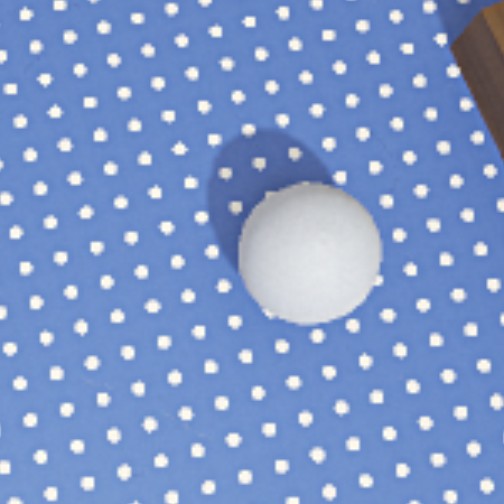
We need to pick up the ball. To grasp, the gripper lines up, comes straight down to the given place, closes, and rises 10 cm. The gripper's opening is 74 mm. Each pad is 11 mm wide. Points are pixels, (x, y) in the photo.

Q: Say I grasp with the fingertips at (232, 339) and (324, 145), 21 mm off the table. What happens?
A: It's held firmly, and lifts cleanly.
